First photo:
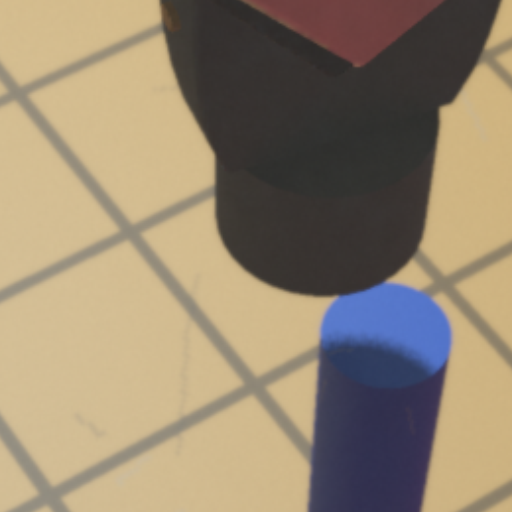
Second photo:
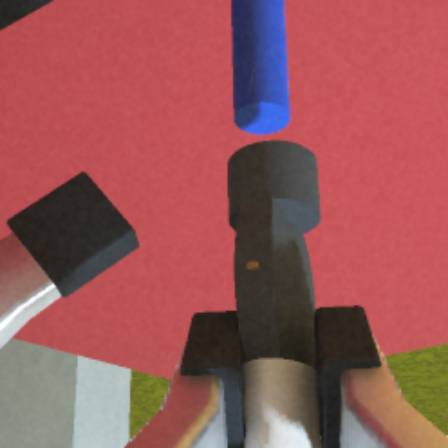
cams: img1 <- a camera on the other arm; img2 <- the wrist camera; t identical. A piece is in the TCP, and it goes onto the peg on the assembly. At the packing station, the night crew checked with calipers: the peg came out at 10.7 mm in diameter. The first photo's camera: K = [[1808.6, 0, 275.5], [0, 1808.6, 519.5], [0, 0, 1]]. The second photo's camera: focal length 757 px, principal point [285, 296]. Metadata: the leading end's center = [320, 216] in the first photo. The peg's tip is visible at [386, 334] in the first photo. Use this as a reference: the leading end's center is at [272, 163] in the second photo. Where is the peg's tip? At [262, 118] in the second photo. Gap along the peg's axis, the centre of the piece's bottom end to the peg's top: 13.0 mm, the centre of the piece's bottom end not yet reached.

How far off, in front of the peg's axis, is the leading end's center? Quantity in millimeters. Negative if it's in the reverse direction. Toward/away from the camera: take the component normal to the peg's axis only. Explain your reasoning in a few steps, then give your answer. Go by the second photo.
The second photo: leading end at [272, 163], peg at [262, 118]
The first photo: leading end at [320, 216], peg at [386, 334]
Let g be the gap along the axis, d the offset away from the second photo's camera, and s the offset to the right in the second photo
s ≈ 1.6 mm
In the second photo it looks 7.7 mm out along the axis: 0.83 g + 0.55 d = 7.7
In the first photo it looks -6.0 mm across the axis (right is positive): 0.98 d - 0.21 s = -6.0
Solving: g = 13.1 mm, d = -5.8 mm
=> +5.8
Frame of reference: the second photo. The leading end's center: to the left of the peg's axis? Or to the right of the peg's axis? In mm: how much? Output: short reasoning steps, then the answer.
Leading end at [272, 163], peg at [262, 118]
Gap along the axis ≈ 13.0 mm
Pushed straight on, it lands at [269, 100]
Its miss has a component of 8.4 px to the right
Scale that way ≈ 5.39 px/mm
Offset = 8.4 / 5.39 = 1.6 mm
=> right, 1.6 mm
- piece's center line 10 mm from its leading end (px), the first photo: [326, 122]
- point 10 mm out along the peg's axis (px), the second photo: [263, 165]
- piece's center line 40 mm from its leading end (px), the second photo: [281, 385]
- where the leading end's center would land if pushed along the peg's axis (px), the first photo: [313, 322]
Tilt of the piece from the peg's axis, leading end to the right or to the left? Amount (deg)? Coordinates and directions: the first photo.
0°
